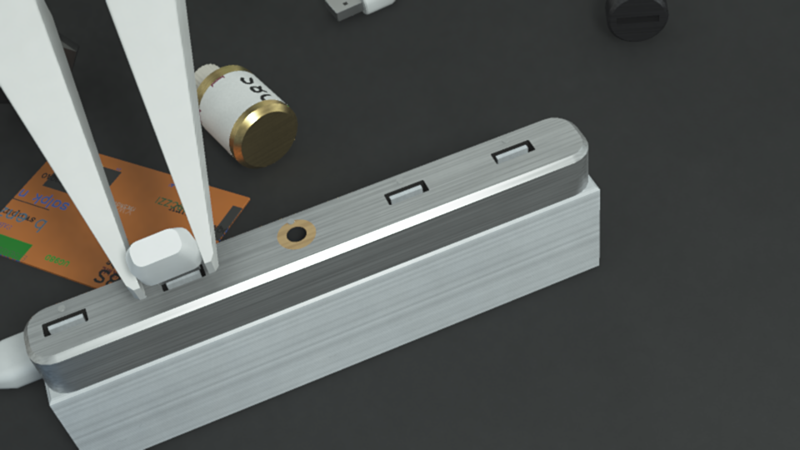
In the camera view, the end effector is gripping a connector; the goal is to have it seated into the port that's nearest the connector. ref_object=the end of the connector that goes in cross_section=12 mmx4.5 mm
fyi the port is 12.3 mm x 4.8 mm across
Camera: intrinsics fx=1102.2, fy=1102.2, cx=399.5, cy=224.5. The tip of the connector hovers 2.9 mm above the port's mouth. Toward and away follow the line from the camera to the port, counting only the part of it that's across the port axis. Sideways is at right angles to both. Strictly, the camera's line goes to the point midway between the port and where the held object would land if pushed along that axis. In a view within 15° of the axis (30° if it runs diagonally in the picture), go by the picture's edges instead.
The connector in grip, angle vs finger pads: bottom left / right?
Right
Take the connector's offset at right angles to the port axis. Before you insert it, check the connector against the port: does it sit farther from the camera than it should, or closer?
Farther
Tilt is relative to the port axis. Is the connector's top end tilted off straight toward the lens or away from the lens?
Toward the lens, 29 degrees.
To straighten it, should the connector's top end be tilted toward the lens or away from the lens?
Away from the lens, 29 degrees.
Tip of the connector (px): (177, 270)
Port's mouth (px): (182, 277)
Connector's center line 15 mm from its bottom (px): (167, 259)
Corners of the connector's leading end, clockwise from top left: (153, 271), (195, 254), (201, 269), (159, 286)
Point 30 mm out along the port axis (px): (150, 203)
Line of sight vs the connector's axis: 15°
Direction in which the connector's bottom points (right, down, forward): [-0.02, 0.22, 0.97]
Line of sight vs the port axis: 43°
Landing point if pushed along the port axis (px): (180, 276)
